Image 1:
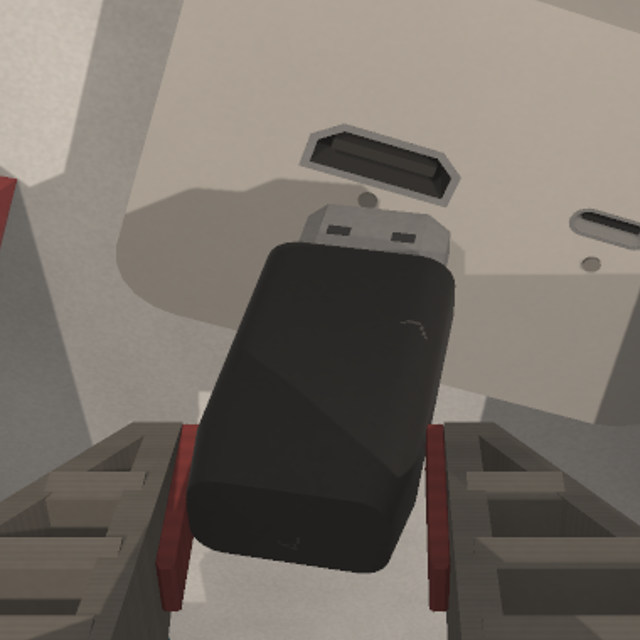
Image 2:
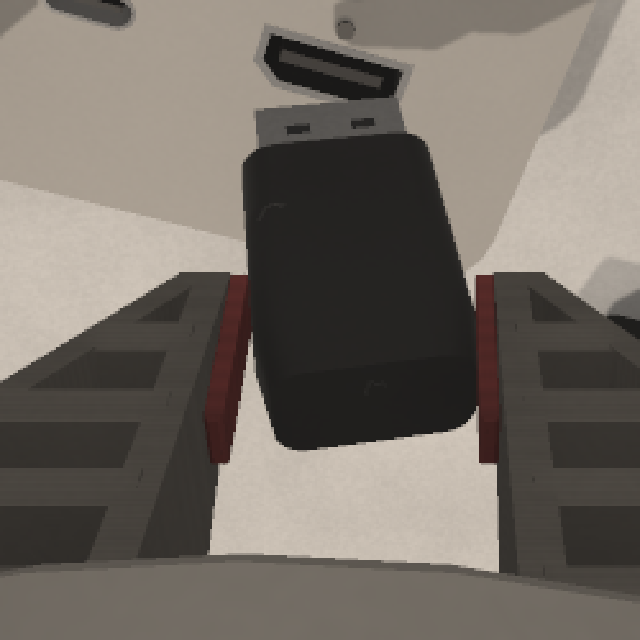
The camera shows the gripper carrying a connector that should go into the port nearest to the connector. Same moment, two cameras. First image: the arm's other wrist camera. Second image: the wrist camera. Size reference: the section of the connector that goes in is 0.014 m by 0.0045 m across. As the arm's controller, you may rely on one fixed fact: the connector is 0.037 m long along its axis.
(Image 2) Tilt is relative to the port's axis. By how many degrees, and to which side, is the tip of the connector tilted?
8° to the left

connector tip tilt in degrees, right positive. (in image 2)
-8

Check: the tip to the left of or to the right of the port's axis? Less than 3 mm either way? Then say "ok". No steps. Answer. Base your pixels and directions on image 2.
ok

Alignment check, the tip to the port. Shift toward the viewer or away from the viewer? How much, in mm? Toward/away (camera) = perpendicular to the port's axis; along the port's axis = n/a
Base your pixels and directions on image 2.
0.1 mm toward

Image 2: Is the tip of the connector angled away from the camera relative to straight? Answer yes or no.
no

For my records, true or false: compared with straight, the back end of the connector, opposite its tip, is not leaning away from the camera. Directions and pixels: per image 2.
False

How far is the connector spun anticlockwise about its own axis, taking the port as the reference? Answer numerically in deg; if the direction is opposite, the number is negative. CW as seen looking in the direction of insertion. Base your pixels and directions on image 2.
19
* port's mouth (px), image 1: (383, 162)
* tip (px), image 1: (379, 226)
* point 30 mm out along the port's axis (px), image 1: (367, 385)
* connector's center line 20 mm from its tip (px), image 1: (336, 367)
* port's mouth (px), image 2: (330, 72)
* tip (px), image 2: (327, 120)
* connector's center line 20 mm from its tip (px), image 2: (349, 252)
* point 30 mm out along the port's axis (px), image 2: (318, 239)
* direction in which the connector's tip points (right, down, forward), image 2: [-0.17, -0.50, 0.85]
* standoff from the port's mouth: 9.9 mm
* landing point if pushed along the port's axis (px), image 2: (330, 73)
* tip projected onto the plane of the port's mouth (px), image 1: (383, 162)
